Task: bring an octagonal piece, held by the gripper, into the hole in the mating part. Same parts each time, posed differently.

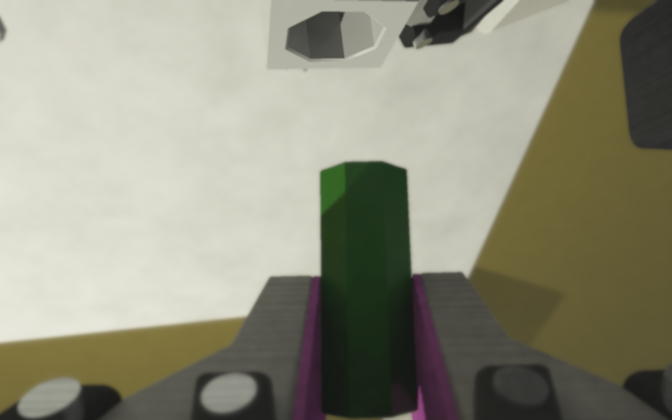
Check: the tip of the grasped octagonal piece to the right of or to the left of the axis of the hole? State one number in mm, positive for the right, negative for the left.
1.8
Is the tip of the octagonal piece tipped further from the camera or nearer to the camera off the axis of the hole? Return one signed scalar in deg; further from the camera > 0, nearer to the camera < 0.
5
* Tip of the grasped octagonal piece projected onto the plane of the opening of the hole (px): [345, 32]
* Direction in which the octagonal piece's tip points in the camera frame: [-0.02, -0.98, 0.19]

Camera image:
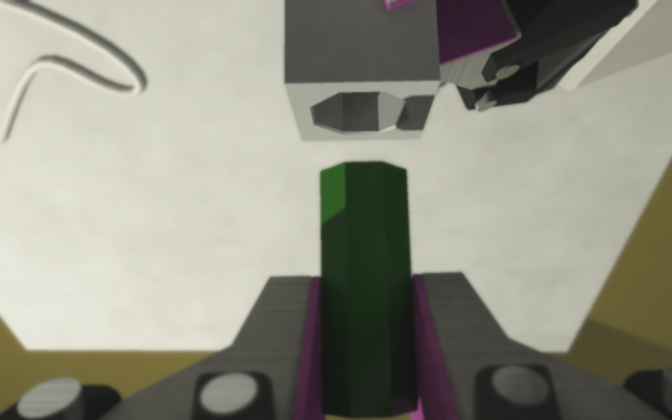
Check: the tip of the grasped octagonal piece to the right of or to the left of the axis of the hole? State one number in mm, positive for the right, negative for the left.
0.0
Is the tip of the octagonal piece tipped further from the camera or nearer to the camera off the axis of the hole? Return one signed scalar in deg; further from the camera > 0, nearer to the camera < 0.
0
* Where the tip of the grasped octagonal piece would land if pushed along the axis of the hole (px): [361, 115]
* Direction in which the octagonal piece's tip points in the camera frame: [-0.02, -0.98, 0.19]
